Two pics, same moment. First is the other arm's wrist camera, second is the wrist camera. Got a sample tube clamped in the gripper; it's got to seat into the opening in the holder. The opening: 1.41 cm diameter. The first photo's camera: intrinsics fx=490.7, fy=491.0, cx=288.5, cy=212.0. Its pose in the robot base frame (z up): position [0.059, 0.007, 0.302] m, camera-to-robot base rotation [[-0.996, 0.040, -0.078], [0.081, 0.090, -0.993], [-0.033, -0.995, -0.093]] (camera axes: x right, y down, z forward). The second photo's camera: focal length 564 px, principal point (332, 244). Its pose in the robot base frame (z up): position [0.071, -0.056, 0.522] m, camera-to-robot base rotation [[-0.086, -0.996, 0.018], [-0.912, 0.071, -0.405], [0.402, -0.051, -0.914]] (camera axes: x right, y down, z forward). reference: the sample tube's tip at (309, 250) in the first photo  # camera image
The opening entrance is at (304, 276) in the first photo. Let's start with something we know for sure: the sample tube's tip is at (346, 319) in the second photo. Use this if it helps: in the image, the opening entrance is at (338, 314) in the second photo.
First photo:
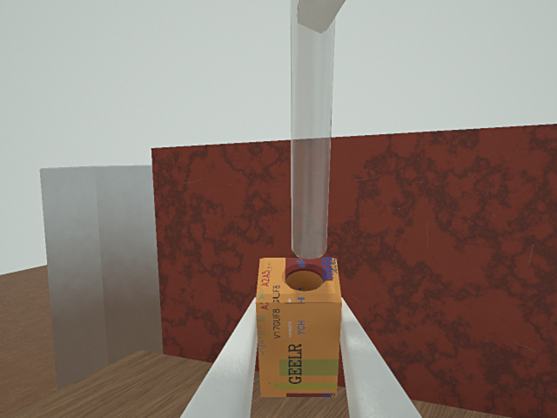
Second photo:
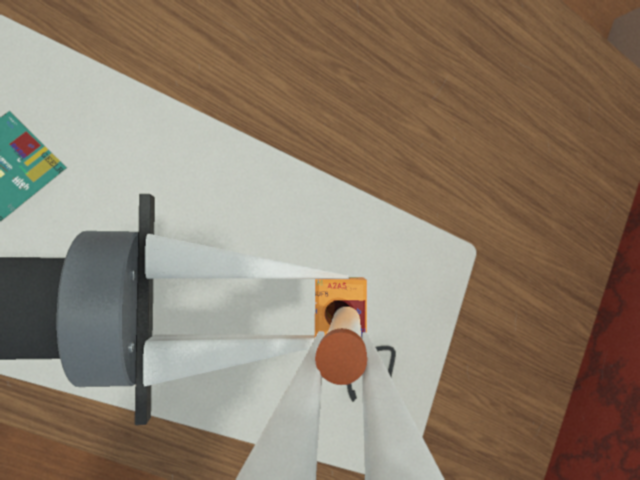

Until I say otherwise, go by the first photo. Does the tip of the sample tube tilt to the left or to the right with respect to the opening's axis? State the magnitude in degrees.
0 deg

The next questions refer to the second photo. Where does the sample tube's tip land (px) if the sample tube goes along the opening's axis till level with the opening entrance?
(346, 317)

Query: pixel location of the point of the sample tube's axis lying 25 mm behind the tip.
(345, 325)

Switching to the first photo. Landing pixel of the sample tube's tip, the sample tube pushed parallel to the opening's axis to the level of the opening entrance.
(308, 270)

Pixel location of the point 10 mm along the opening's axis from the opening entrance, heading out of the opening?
(304, 254)

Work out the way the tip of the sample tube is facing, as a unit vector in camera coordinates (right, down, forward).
[0.01, 0.85, 0.52]

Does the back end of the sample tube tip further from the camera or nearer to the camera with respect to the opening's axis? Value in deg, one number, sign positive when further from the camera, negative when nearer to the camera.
-1

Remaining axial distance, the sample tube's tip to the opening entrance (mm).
9.2 mm

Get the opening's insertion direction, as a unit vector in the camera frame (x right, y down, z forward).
[0.01, 0.87, 0.50]

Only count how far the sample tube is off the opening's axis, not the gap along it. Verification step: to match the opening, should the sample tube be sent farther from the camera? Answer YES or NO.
NO

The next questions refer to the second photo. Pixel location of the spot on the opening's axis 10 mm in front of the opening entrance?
(338, 316)
